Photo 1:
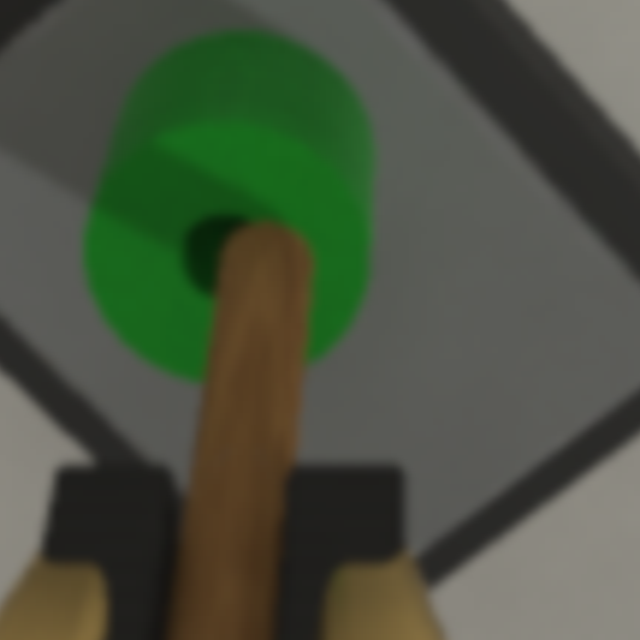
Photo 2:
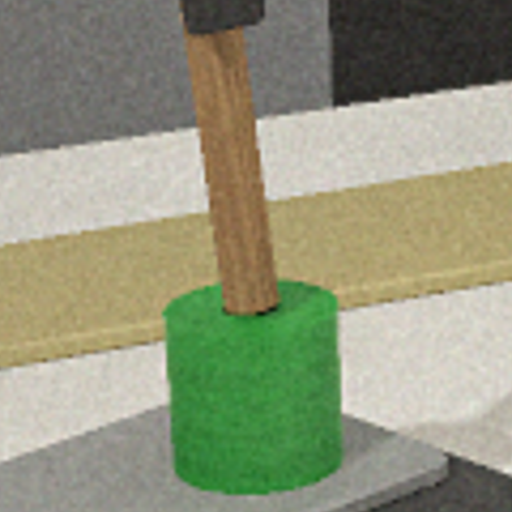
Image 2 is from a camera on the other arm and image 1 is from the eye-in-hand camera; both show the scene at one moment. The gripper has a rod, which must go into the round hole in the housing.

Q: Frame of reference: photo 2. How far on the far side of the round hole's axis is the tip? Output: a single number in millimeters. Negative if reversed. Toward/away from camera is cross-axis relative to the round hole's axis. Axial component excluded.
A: -2.6
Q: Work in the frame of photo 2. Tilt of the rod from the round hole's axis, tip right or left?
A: right
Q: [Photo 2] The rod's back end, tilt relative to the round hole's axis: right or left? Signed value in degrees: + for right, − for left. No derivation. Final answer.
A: -5
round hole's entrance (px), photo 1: x=227, y=257
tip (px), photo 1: x=267, y=262
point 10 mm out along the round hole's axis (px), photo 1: x=215, y=328
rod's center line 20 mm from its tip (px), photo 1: x=246, y=443
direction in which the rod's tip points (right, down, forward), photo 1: [0.01, -0.49, 0.87]
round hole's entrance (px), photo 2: x=250, y=307
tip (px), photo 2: x=251, y=304
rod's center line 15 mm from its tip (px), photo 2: x=231, y=158
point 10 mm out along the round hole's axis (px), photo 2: x=245, y=212
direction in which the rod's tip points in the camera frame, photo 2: [0.17, 0.84, 0.51]
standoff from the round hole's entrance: 1.3 mm
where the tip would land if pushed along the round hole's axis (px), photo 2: x=252, y=316
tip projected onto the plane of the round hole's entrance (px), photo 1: x=269, y=254
